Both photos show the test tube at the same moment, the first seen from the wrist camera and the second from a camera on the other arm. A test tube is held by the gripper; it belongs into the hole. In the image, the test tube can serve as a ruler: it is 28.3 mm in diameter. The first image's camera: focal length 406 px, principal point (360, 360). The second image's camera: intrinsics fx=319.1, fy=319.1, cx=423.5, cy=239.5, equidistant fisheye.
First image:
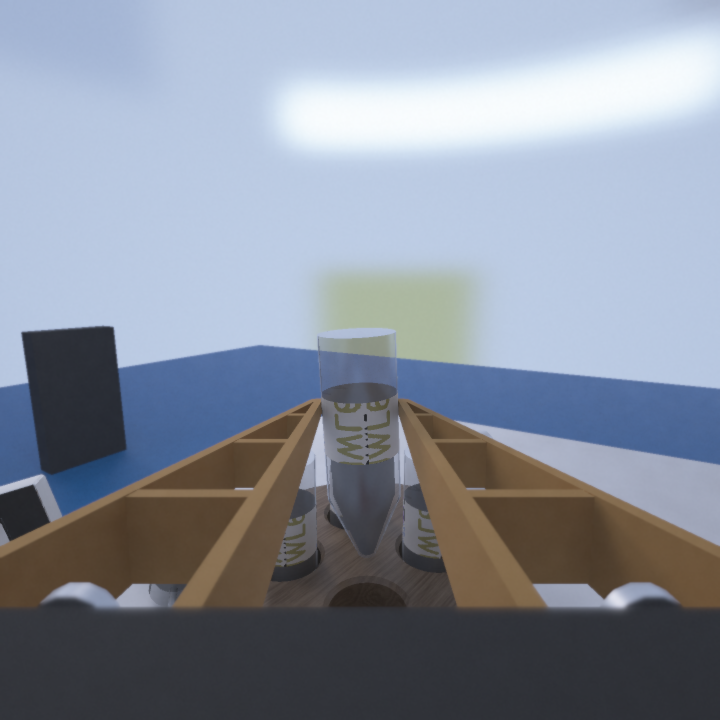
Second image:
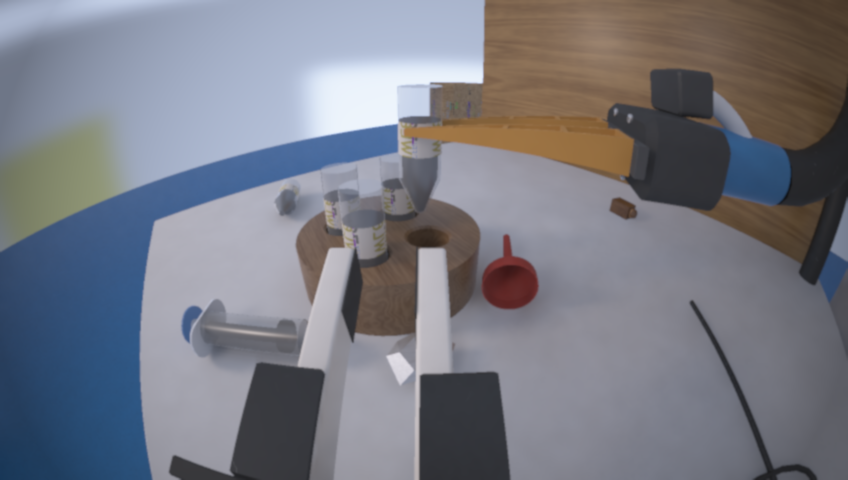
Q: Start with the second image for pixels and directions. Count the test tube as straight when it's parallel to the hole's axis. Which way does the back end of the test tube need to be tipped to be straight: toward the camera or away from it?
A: The back end needs to be tipped away from the camera.
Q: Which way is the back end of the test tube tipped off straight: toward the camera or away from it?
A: The back end is tipped toward the camera.
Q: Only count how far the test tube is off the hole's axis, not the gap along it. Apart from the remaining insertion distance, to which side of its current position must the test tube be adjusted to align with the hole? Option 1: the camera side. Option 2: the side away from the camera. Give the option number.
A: 1
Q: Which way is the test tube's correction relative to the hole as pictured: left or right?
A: Right
